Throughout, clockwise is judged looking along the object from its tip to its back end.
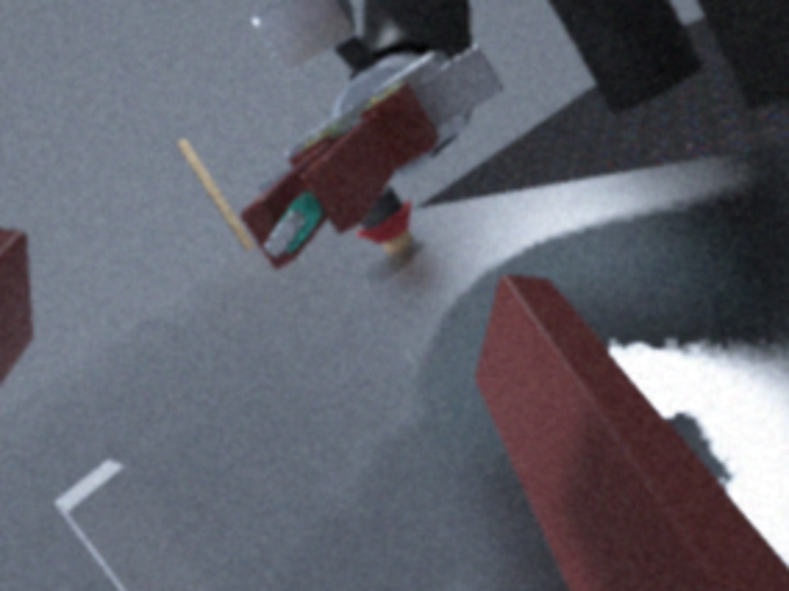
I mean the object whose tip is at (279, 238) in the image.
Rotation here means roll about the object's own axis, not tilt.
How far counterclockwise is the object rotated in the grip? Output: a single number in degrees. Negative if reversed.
24
